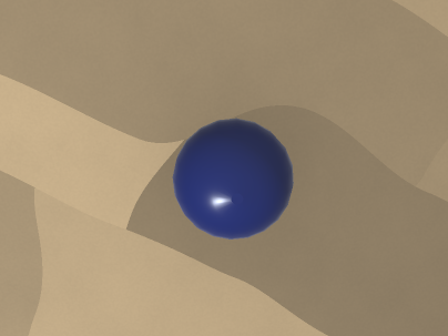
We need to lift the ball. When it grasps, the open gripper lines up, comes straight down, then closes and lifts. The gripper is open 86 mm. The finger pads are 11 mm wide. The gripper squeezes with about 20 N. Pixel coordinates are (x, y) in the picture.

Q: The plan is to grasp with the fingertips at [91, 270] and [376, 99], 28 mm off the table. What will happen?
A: It slips out of the fingers as they lift.
